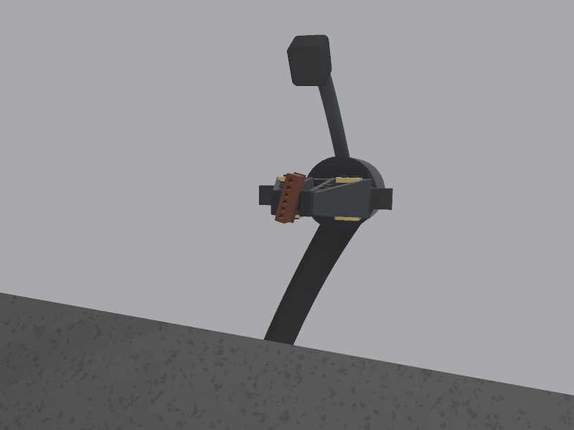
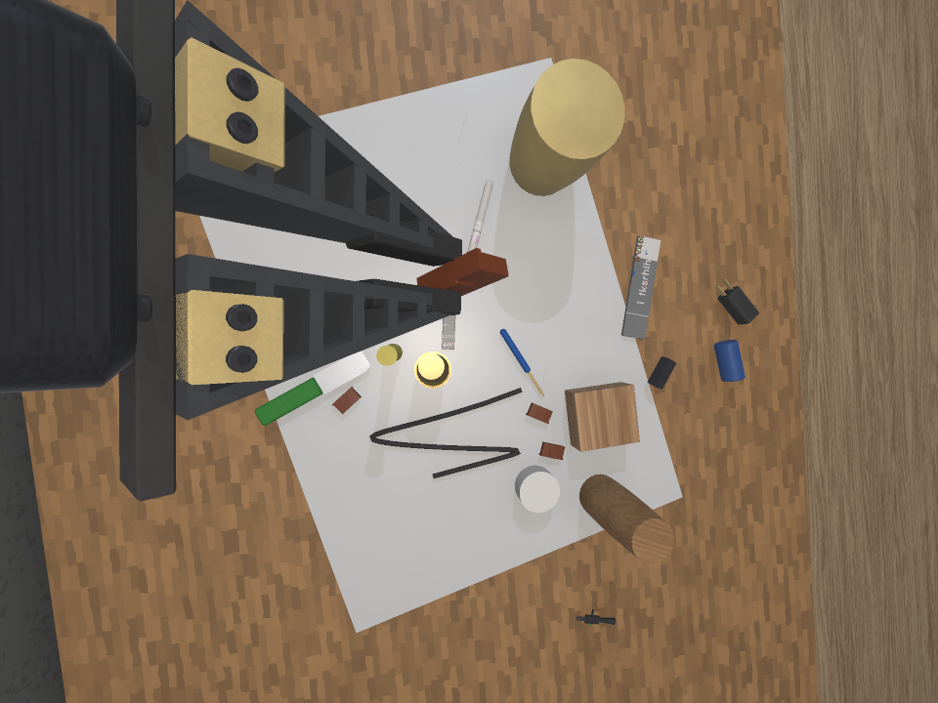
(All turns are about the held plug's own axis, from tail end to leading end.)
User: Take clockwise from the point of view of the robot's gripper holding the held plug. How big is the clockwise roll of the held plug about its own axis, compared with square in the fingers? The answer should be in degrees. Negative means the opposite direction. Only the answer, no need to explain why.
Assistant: -14
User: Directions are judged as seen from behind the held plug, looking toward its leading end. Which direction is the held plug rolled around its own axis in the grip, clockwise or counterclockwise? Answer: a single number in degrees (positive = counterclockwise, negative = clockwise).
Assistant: 14
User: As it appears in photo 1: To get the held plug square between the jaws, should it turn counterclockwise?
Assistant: Yes
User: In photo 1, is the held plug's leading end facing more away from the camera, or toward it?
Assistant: Toward
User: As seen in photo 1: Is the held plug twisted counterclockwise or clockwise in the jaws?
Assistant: Clockwise
